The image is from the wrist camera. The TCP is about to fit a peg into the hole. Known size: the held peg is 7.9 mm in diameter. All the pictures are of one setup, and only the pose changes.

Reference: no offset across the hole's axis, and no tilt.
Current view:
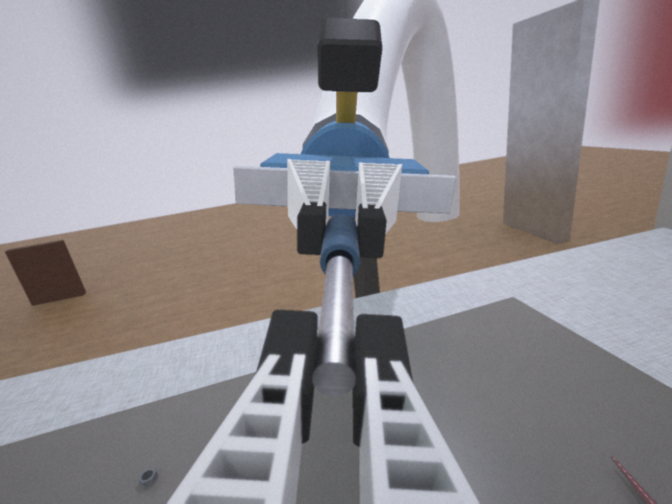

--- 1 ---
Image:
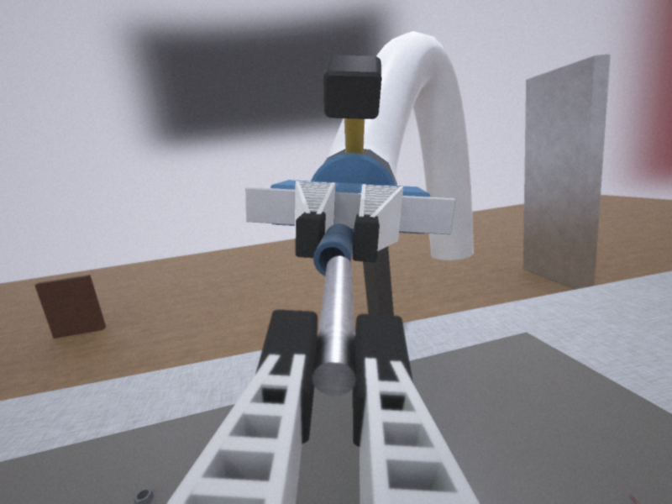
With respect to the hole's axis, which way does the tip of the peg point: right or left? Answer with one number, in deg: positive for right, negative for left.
-5
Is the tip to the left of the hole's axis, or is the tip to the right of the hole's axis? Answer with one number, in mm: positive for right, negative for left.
+3.1
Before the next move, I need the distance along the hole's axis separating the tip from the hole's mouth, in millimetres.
10.7 mm

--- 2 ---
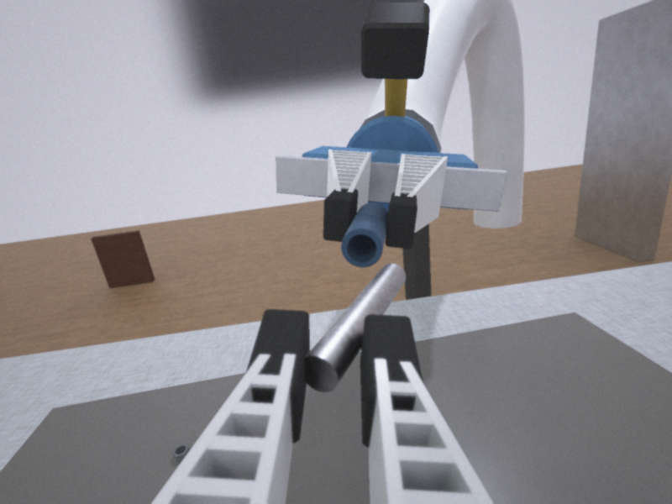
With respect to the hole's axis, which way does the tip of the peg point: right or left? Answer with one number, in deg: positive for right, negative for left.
+13
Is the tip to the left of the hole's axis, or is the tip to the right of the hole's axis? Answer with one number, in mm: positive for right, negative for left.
+11.0
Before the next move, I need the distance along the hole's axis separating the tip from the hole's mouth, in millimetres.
2.6 mm

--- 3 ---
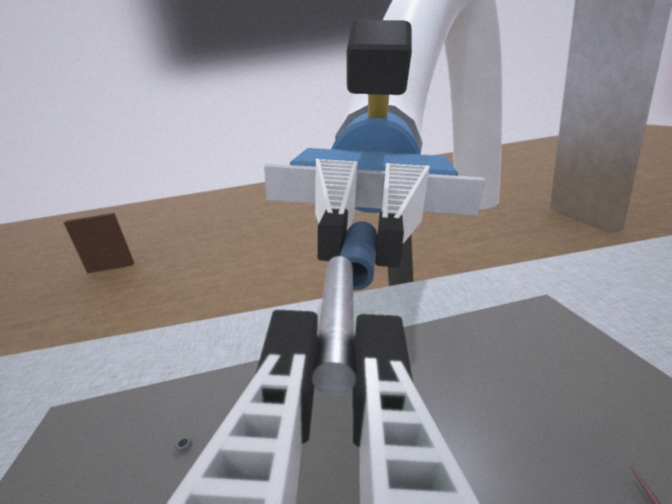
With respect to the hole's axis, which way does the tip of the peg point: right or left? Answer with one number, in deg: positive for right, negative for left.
-5
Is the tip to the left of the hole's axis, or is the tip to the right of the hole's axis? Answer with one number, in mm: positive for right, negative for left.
-5.3
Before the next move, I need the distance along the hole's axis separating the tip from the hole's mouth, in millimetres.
8.5 mm
